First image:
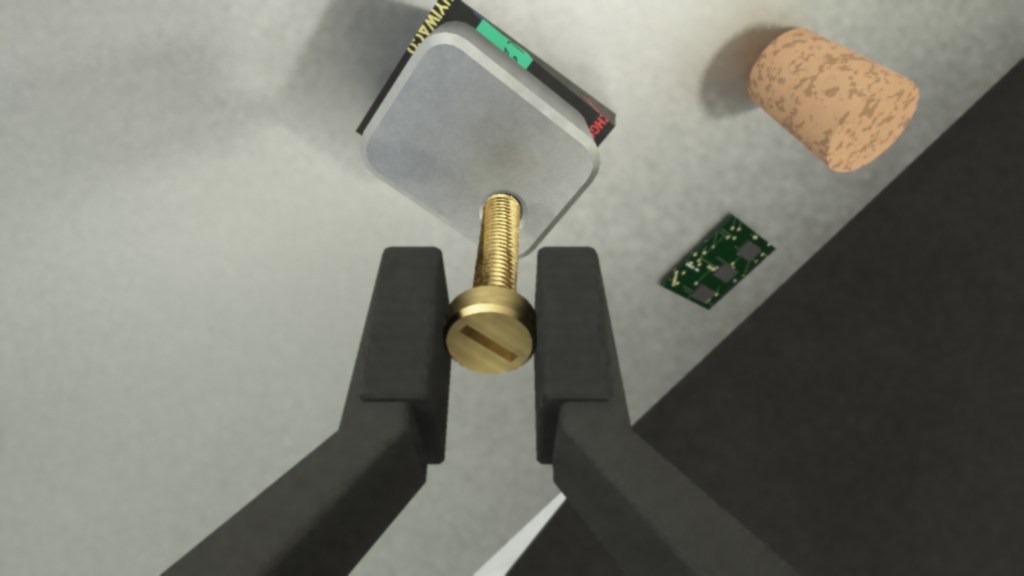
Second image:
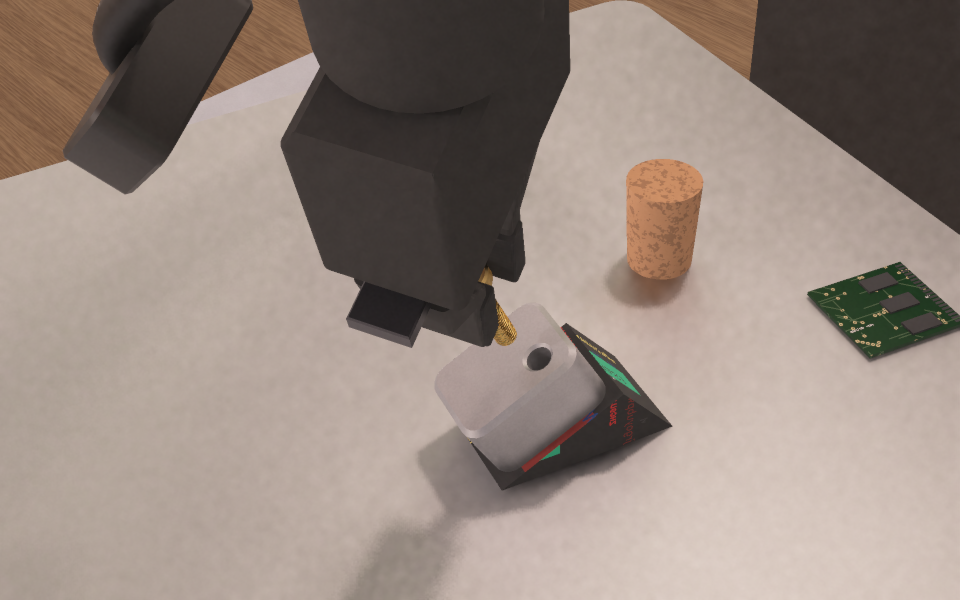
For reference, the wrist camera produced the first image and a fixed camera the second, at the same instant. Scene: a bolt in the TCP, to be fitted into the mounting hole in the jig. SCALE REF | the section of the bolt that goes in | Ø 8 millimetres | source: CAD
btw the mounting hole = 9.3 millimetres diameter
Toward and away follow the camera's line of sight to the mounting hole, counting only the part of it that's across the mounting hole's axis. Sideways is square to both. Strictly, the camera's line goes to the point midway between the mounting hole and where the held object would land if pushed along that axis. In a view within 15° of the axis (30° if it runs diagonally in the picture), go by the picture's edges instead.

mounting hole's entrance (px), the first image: (503, 213)
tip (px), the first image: (501, 209)
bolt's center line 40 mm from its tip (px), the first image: (489, 337)
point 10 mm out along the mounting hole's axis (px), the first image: (502, 229)
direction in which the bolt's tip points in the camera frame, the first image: [0.03, -0.62, 0.79]
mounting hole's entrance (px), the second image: (537, 357)
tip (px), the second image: (506, 336)
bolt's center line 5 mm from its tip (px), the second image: (501, 329)
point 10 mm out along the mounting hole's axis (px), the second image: (525, 342)
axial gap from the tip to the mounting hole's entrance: 13 mm
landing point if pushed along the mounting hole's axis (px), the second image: (522, 355)
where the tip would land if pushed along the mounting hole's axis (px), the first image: (502, 188)

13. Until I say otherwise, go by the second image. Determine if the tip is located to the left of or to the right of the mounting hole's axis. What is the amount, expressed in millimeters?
left, 4 mm

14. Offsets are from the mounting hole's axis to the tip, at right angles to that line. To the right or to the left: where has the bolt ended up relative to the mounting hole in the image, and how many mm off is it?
To the left, 4 mm

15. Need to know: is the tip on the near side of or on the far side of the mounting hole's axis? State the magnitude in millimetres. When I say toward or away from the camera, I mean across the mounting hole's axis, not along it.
far side, 5 mm

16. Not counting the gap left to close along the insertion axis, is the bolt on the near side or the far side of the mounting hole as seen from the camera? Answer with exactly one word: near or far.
far

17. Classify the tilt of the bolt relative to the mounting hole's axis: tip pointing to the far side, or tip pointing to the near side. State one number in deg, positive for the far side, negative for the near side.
9

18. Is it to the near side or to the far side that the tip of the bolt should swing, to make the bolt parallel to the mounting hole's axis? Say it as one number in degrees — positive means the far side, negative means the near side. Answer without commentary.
-9

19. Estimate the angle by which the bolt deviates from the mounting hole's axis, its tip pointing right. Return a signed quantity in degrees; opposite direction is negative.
-4
